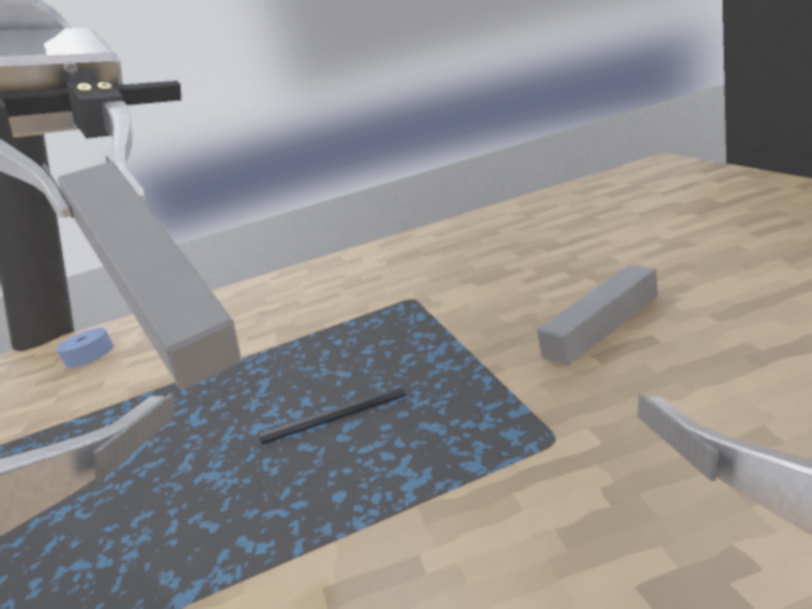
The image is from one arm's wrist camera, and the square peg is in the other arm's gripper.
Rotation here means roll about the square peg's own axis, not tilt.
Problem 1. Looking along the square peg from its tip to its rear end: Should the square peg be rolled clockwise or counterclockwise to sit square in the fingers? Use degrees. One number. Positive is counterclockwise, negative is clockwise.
-9
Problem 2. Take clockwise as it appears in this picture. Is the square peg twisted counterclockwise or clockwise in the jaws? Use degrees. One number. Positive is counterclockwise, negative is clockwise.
9
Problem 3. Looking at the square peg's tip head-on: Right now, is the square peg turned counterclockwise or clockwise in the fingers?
counterclockwise
